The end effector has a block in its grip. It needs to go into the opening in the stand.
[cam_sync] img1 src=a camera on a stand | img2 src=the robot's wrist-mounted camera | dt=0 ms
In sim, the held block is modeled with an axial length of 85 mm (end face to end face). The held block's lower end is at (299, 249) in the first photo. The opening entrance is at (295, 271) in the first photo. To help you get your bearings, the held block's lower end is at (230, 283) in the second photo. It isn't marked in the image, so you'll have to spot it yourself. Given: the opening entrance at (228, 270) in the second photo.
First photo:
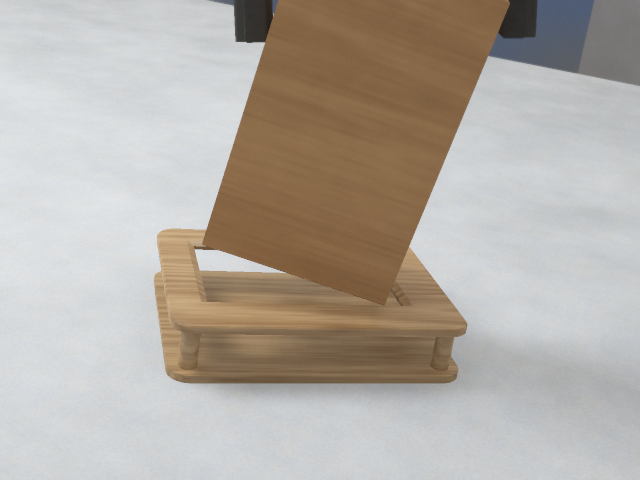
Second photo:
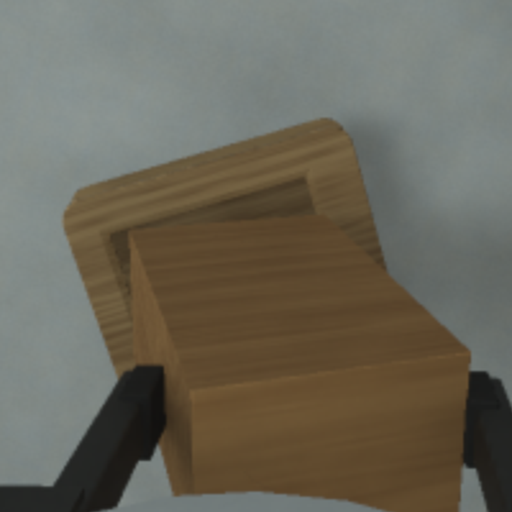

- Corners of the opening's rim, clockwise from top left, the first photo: (194, 242), (368, 249), (404, 302), (207, 298)
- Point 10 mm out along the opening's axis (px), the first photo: (299, 239)
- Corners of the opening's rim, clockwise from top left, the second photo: (108, 235), (305, 177), (341, 303), (152, 361)
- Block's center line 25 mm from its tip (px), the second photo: (253, 322)
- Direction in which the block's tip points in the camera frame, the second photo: [-0.33, -0.26, 0.91]
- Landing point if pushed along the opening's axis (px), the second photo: (229, 274)
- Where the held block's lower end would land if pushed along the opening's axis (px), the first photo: (296, 273)
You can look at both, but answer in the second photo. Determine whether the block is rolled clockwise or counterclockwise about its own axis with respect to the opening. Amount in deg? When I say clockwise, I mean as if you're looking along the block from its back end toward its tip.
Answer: 16° clockwise
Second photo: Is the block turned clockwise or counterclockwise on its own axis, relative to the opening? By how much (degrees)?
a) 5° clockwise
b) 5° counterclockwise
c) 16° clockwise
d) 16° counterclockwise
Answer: c
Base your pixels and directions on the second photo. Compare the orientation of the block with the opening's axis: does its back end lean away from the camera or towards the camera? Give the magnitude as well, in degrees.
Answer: 3° away
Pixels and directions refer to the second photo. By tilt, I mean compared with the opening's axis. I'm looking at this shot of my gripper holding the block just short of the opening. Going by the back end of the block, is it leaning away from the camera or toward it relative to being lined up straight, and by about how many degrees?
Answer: Away from the camera, 3°
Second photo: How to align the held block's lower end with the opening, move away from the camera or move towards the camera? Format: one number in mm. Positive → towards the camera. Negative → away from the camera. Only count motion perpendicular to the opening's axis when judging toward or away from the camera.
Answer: 1.2
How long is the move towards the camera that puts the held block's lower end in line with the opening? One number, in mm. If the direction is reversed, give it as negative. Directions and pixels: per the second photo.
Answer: 1.2
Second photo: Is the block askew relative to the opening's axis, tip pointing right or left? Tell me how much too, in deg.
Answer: 11° left
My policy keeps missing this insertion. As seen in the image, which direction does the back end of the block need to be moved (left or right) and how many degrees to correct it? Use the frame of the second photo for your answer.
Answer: Left, 11 degrees
